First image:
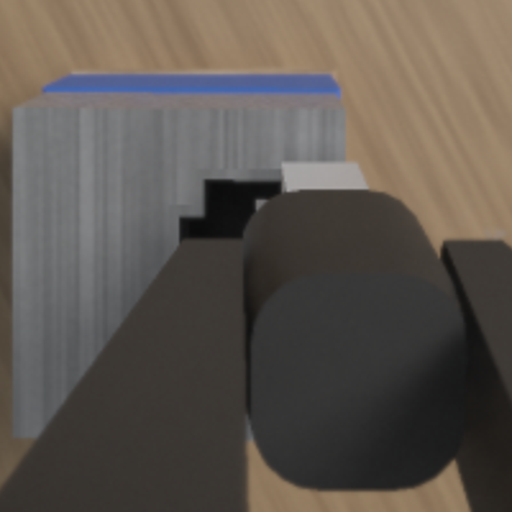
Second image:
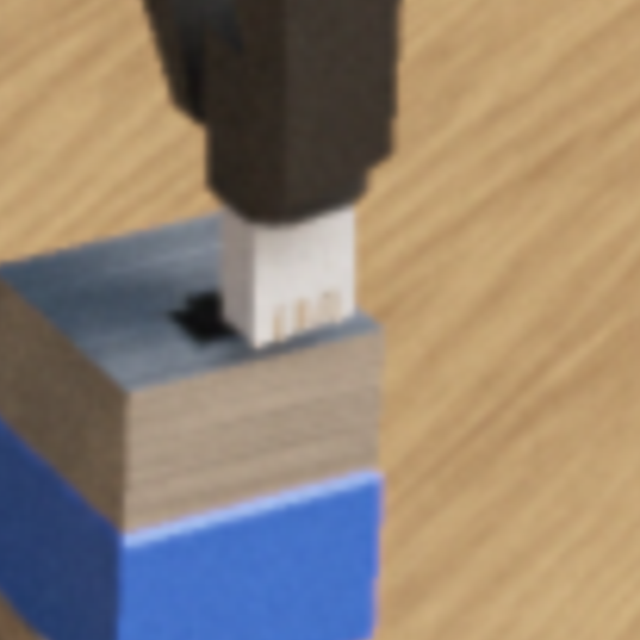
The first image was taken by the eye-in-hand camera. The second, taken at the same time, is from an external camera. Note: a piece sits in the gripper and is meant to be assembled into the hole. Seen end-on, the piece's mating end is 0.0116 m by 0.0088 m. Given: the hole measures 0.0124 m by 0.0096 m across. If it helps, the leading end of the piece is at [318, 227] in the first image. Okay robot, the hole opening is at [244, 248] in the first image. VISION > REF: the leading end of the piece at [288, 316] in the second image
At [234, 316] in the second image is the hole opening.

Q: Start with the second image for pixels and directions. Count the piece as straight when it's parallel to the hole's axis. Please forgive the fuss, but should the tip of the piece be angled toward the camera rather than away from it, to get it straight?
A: Yes

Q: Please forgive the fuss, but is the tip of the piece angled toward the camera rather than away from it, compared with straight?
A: No

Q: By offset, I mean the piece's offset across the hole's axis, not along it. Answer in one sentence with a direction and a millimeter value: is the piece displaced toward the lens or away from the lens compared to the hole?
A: It is displaced 4 mm toward the lens.

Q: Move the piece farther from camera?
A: Yes

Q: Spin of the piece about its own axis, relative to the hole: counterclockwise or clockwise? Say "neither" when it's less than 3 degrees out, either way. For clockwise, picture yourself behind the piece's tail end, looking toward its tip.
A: neither

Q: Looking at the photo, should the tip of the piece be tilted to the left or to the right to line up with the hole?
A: To the left.

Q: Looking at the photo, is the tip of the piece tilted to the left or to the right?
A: To the right.
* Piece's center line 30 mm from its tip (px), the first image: [352, 358]
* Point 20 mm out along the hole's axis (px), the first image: [239, 305]
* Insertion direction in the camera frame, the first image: [0.03, -0.01, 1.00]
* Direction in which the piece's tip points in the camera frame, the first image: [0.00, -0.09, 1.00]
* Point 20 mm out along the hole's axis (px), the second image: [242, 140]
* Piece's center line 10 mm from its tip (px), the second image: [287, 232]
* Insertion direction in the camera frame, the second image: [-0.03, 0.90, 0.43]
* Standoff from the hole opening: 3 mm
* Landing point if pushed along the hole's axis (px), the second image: [287, 339]
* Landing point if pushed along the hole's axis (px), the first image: [317, 221]

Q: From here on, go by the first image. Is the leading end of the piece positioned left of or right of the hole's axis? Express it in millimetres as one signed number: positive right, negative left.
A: 7

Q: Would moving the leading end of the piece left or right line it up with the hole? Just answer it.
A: Left
